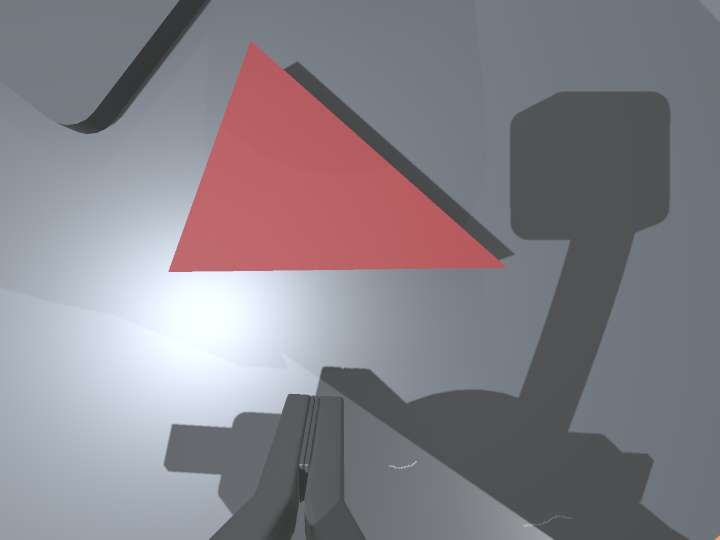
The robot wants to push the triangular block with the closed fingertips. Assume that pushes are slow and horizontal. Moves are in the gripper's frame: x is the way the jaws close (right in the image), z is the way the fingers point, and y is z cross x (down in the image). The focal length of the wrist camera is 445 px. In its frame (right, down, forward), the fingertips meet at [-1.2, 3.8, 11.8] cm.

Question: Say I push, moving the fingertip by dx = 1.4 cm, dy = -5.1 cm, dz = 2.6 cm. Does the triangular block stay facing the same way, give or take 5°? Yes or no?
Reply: No
